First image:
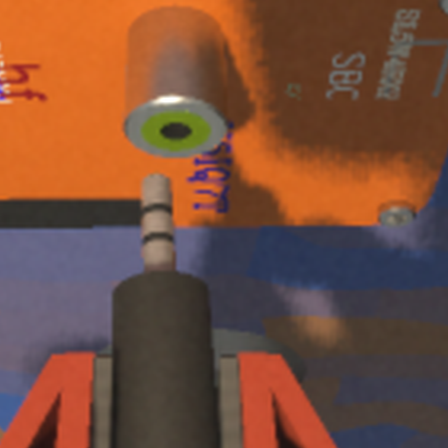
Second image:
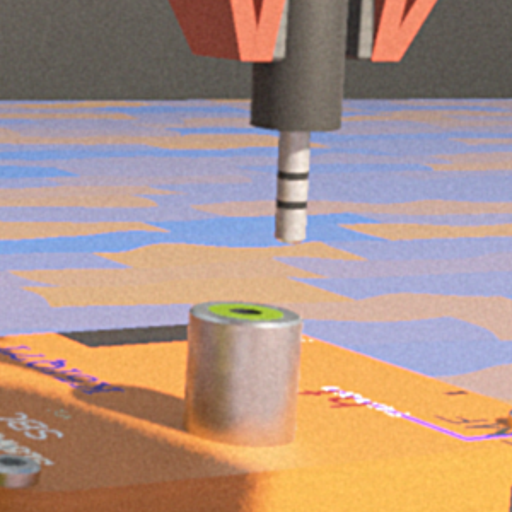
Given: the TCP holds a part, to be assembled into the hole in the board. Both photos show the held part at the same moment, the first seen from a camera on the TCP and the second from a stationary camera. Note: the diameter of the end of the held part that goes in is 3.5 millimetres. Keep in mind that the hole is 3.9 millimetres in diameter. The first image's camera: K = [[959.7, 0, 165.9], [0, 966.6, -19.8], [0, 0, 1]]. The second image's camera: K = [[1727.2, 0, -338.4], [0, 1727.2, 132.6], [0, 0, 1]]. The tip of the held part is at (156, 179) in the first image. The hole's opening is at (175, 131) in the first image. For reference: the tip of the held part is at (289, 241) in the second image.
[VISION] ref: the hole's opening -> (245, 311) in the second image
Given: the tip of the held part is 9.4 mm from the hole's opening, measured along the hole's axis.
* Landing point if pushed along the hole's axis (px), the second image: (284, 318)
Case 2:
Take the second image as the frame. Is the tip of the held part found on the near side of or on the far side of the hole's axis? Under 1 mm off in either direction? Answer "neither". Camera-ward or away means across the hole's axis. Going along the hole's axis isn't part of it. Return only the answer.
Near side
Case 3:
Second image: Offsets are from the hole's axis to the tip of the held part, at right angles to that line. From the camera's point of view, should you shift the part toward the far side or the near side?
The far side
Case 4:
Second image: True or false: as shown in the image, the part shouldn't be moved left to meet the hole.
False
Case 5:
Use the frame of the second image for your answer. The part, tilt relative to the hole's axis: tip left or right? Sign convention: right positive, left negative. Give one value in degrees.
1
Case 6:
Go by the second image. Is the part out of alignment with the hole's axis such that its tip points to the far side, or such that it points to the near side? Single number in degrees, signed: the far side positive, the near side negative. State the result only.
3
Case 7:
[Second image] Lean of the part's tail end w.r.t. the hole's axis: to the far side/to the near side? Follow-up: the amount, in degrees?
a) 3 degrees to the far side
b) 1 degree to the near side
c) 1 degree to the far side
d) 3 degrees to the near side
d
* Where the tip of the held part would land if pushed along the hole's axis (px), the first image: (156, 111)
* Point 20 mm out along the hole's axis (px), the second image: (255, 149)
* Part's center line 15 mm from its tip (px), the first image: (161, 303)
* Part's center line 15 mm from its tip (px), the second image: (295, 117)
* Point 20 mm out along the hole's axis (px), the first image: (177, 283)
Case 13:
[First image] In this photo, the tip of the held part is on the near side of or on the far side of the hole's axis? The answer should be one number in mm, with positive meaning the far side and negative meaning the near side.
-4.2
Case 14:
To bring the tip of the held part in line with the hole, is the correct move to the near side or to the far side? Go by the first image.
Far side
